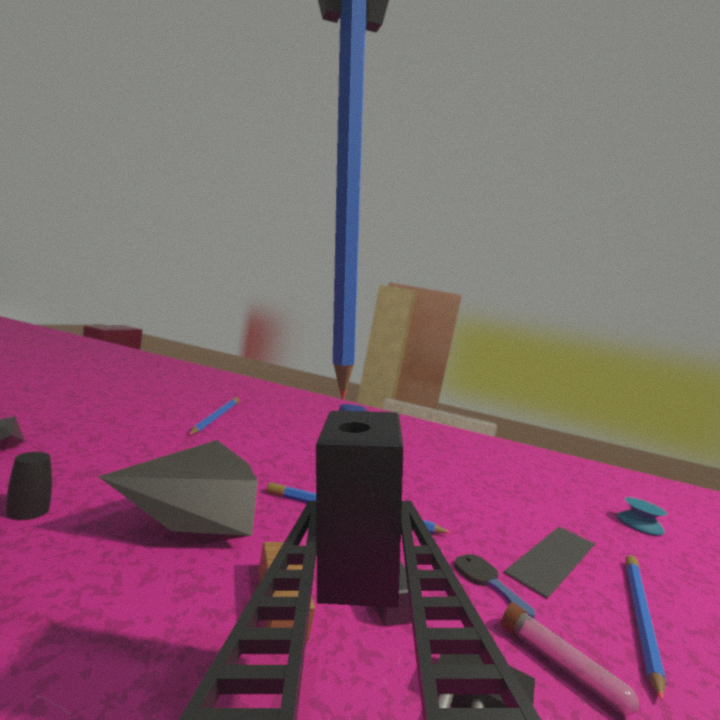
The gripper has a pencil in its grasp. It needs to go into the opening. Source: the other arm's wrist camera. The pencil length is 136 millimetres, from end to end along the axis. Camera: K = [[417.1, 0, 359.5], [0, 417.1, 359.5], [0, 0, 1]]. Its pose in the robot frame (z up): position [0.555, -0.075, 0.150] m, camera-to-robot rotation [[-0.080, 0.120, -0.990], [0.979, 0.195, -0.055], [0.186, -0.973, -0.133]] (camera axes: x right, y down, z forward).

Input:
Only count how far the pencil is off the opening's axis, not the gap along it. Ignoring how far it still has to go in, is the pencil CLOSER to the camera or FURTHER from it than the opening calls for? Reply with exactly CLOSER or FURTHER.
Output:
FURTHER
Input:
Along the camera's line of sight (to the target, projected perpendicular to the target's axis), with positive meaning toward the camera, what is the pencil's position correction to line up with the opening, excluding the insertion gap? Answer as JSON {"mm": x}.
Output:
{"mm": 4}
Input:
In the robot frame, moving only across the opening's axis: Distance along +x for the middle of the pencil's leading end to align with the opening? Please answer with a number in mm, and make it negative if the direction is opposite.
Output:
3
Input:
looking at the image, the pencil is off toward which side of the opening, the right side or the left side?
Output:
the left side
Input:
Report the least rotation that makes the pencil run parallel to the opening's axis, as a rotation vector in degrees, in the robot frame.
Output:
[1, -1, 0]
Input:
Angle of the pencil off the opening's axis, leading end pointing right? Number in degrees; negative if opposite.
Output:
-1
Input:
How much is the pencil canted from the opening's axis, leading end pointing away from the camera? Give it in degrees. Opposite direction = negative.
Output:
1
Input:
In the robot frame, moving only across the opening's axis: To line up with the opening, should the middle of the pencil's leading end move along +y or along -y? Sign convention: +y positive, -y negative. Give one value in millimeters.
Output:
4
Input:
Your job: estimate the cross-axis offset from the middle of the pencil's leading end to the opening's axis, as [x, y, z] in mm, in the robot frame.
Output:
[3.1, 4.2, 0.6]
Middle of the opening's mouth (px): [354, 427]
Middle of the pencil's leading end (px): [342, 399]
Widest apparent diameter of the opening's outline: 32 px
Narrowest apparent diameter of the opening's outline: 11 px
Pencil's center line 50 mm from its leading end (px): [347, 239]
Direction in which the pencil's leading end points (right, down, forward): [-0.03, 0.98, 0.19]
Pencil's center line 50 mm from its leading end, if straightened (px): [343, 239]
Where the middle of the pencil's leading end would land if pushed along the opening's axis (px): [342, 423]
